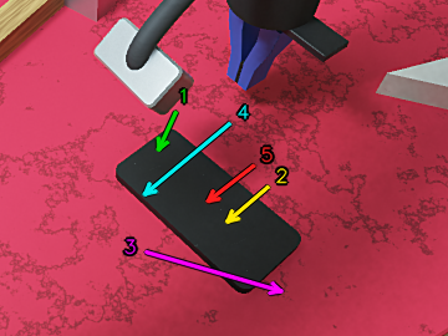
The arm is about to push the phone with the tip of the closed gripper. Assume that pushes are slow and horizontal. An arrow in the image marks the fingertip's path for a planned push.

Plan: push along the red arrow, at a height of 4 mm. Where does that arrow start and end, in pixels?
From [253, 165] to [208, 201]

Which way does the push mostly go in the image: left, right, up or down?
left

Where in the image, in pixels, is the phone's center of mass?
[204, 205]

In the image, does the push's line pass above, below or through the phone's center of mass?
Through it

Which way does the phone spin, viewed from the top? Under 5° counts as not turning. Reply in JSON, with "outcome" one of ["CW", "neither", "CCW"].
{"outcome": "neither"}
